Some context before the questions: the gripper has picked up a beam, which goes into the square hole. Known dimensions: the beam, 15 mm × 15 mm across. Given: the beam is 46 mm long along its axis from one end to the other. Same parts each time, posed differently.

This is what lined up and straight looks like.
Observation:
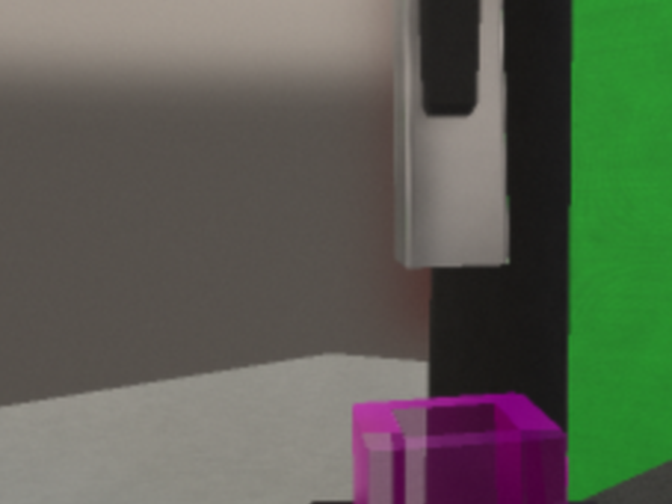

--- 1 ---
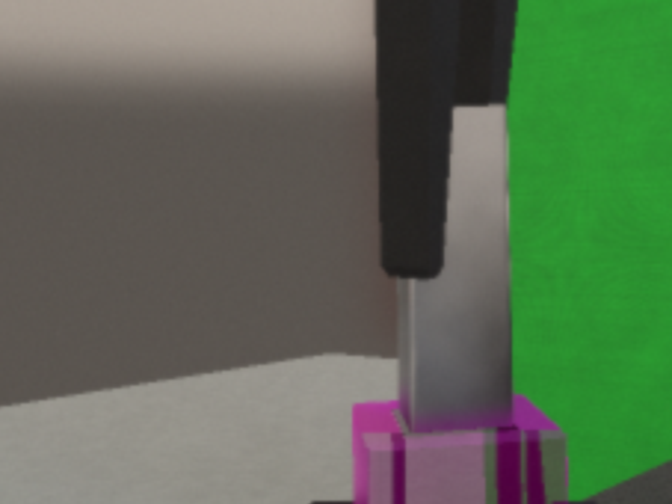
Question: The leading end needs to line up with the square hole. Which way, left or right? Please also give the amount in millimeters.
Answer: 0.2 mm left
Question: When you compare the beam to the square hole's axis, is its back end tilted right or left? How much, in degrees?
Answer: 0°
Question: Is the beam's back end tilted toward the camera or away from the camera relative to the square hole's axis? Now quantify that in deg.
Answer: 0°
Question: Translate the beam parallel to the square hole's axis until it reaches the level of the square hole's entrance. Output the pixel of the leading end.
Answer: [454, 418]
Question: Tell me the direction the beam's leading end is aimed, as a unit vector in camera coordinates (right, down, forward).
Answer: [0.02, 1.00, -0.09]

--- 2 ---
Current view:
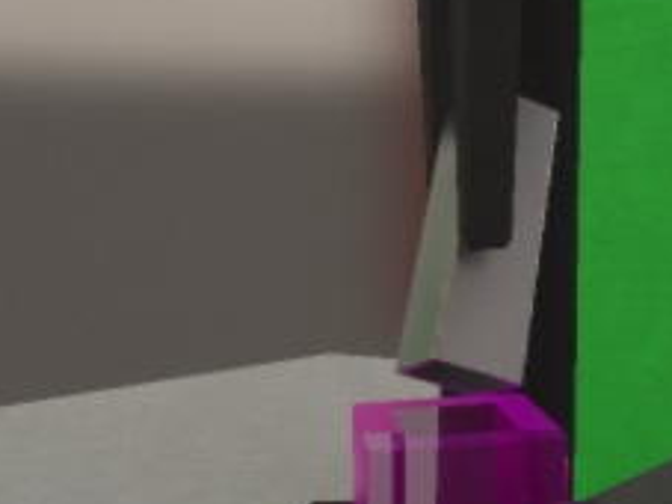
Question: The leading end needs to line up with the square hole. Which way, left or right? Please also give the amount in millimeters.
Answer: 0.7 mm left
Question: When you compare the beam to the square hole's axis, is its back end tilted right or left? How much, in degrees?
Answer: 11° right
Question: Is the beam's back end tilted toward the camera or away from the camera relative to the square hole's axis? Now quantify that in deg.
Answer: 25° away
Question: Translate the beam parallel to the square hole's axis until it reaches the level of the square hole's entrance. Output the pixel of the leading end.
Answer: [457, 416]
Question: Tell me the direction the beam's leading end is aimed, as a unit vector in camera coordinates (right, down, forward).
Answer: [-0.17, 0.85, -0.50]

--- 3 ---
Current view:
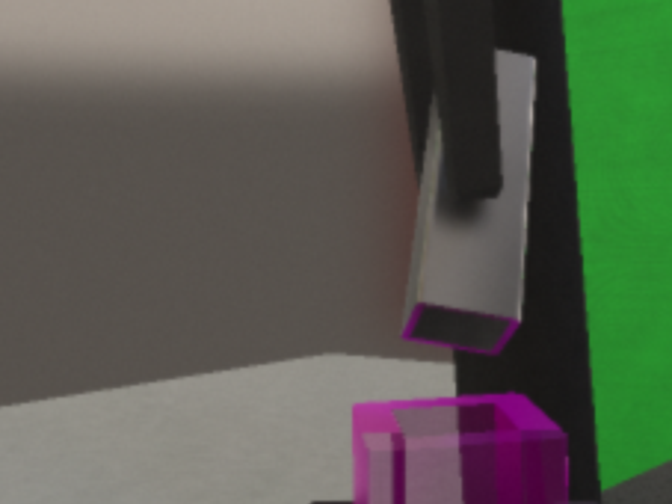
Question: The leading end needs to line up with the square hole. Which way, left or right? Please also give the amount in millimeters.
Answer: 1.1 mm left
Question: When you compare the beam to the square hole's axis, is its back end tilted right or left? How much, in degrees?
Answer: 6° right
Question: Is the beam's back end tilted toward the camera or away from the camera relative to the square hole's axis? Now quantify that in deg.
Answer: 31° away
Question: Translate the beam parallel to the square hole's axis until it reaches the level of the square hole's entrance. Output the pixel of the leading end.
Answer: [460, 428]
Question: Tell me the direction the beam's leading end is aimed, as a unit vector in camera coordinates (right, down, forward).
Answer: [-0.10, 0.80, -0.59]

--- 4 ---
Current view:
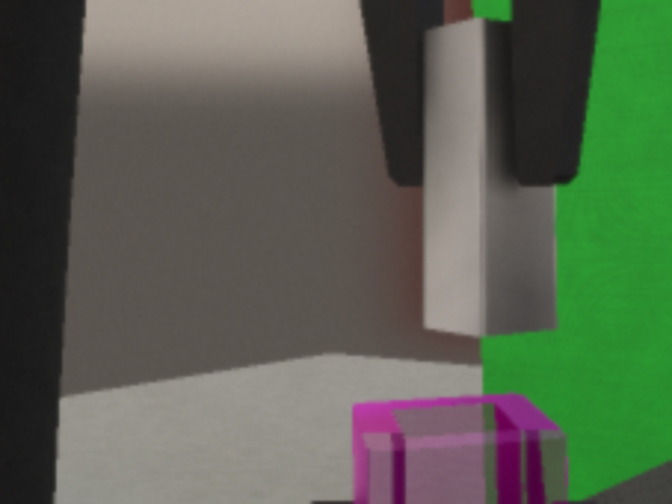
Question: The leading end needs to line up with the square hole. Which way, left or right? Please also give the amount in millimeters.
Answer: 5.8 mm left
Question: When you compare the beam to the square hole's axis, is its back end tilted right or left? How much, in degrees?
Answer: 1° right
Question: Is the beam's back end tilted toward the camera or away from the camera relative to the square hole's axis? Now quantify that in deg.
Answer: 2° away
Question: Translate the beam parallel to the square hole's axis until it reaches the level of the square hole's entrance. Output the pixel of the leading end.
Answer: [492, 416]
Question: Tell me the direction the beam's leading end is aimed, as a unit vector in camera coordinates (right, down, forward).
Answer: [0.00, 0.99, -0.14]

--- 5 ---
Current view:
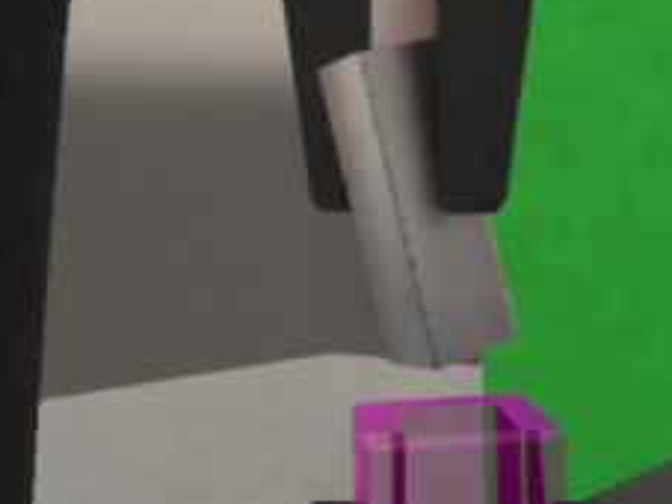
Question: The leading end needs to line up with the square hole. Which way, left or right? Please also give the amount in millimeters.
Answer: 0.2 mm left
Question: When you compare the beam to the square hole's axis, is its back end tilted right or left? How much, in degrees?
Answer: 13° left
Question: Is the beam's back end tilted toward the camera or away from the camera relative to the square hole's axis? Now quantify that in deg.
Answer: 2° toward
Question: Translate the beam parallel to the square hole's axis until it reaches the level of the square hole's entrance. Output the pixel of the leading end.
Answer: [454, 419]
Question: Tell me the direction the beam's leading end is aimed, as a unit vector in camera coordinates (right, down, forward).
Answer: [0.25, 0.97, -0.06]

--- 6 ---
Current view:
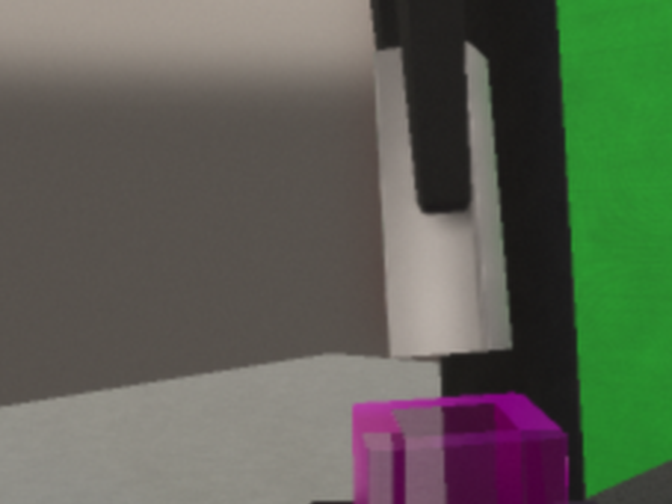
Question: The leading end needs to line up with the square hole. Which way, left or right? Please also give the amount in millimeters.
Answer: 0.1 mm left
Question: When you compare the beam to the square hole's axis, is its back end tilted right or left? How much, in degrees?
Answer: 3° left
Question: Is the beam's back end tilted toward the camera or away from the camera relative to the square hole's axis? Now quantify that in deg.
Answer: 10° away
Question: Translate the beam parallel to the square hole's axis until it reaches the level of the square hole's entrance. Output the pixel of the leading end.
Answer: [453, 422]
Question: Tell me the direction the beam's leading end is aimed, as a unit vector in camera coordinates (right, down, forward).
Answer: [0.07, 0.96, -0.27]

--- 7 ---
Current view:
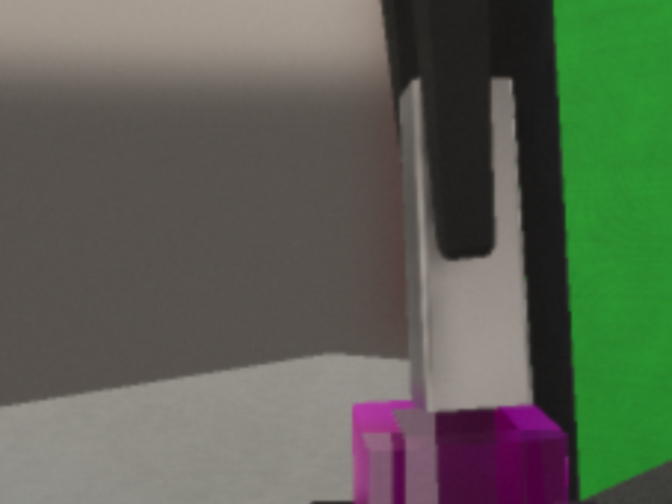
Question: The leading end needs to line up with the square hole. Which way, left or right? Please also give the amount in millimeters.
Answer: 2.5 mm left
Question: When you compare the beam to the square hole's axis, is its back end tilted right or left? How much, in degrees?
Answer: 2° left
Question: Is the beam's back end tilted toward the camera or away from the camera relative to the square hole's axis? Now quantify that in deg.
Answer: 7° away
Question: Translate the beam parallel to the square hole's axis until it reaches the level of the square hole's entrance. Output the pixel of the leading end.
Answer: [470, 429]
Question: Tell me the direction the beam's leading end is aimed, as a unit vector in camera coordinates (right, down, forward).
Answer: [0.05, 0.97, -0.23]
